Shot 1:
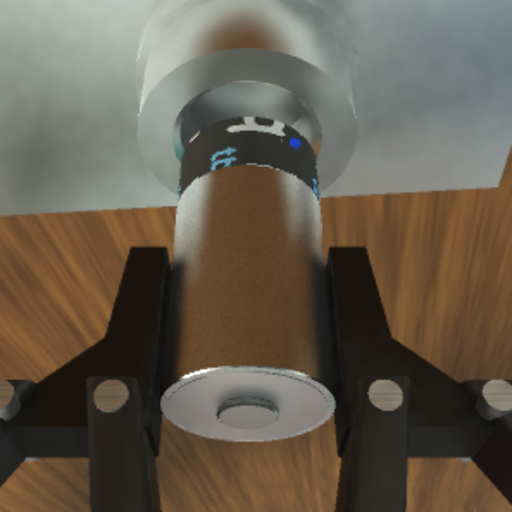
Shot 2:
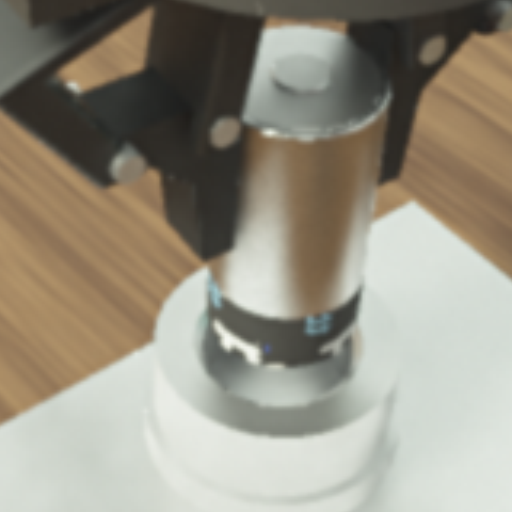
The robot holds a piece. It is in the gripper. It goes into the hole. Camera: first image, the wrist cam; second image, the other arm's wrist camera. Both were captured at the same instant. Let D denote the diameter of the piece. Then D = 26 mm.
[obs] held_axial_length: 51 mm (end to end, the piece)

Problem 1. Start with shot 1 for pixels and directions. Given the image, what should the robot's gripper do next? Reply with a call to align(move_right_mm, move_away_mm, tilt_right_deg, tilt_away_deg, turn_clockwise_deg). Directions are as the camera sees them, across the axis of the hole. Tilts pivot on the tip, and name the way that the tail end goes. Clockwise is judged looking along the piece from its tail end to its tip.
align(-0.3, 0.0, 0, 0, 0)
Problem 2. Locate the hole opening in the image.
(247, 142)
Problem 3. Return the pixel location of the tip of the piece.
(248, 168)
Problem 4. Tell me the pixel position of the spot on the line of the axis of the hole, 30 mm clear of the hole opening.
(247, 262)
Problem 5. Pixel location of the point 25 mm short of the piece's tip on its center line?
(248, 272)
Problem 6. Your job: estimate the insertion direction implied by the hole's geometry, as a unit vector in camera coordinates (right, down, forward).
[0.00, -0.81, 0.59]
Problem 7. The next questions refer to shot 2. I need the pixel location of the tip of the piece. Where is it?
(282, 311)
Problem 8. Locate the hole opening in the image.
(278, 340)
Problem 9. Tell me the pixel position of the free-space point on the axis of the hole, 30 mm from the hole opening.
(289, 215)
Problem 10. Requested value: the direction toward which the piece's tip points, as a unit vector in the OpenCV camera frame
[-0.01, 0.69, 0.72]
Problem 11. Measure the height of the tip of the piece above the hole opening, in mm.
7.2
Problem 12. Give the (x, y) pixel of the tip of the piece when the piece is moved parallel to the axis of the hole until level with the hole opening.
(279, 339)
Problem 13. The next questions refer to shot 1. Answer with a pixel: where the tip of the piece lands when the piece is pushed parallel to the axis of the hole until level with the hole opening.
(248, 142)
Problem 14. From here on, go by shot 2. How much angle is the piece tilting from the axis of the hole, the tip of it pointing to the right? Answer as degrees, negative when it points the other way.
0
